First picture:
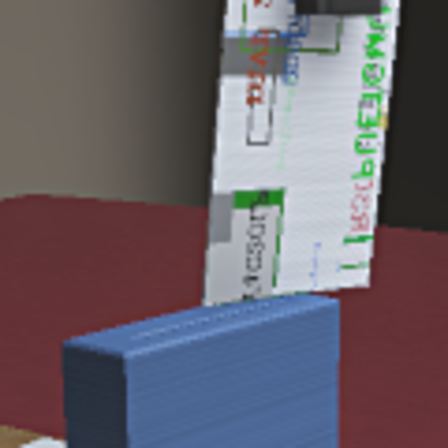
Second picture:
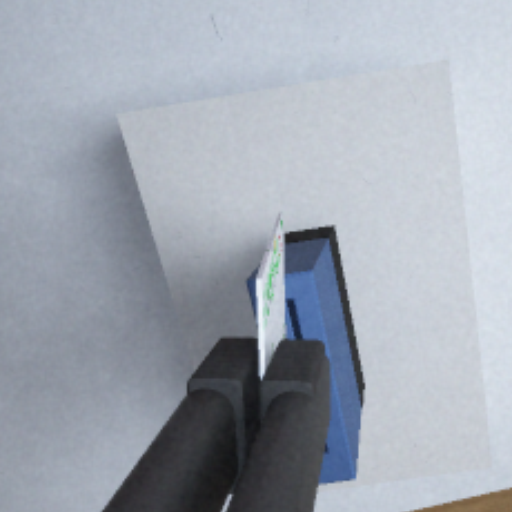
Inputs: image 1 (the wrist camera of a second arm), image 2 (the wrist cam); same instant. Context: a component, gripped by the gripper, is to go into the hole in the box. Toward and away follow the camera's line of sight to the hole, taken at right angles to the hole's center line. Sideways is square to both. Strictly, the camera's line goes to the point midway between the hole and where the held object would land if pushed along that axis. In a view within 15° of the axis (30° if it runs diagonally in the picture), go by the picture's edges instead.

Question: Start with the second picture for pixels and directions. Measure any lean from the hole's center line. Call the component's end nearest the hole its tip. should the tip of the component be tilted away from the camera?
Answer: no
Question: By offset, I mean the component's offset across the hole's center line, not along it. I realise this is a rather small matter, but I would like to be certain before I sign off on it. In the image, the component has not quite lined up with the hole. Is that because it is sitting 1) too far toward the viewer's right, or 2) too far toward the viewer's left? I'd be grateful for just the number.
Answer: 2
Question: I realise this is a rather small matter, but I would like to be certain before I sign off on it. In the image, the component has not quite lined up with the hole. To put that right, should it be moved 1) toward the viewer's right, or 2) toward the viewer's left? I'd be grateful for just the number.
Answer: 1
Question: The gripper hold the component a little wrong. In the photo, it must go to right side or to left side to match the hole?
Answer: Right side
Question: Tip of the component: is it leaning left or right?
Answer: Left.
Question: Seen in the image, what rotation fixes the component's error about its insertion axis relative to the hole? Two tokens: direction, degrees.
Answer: anticlockwise 11
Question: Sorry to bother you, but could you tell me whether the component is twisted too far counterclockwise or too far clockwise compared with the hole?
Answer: Clockwise
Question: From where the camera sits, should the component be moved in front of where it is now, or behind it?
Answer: behind
